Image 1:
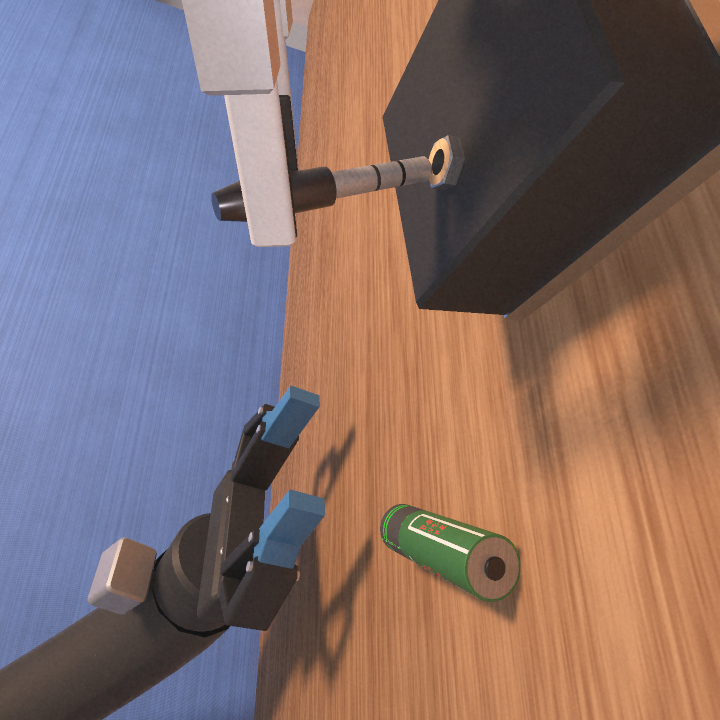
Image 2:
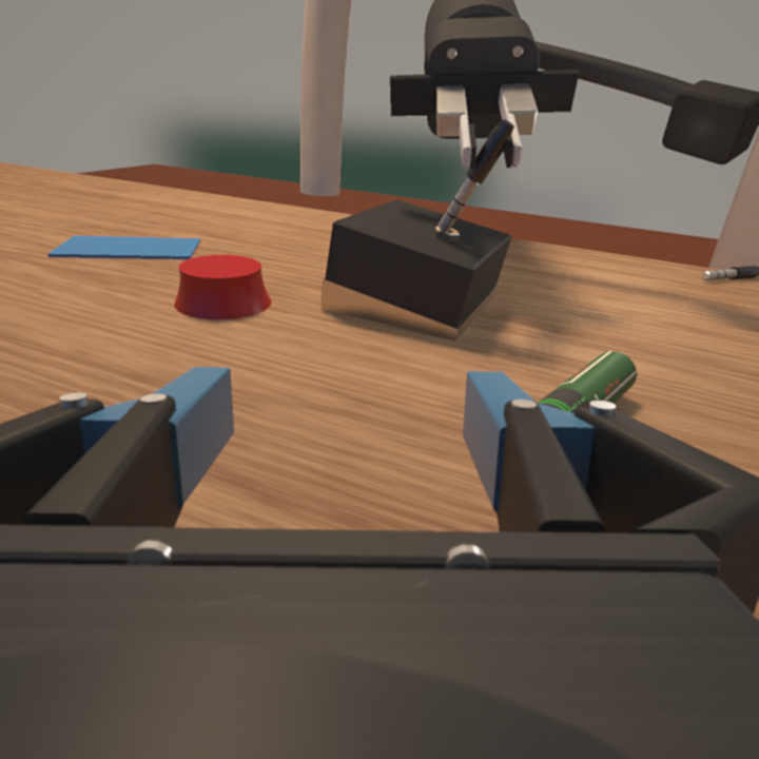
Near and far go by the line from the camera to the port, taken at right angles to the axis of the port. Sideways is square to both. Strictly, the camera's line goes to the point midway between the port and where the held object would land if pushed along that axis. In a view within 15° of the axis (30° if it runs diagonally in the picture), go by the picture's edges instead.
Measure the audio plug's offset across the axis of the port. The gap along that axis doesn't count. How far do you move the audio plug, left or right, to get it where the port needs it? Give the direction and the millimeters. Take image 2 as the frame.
2.5 mm right
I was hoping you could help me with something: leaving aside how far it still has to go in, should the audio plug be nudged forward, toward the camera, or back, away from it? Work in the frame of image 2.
back
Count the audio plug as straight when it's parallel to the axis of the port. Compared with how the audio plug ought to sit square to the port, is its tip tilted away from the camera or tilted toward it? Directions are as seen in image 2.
Away from the camera
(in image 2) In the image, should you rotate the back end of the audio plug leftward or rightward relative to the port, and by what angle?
Leftward, 17°
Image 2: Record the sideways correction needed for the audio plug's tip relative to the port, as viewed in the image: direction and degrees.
Right, 17°
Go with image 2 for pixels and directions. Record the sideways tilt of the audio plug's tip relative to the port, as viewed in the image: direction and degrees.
Left, 17°
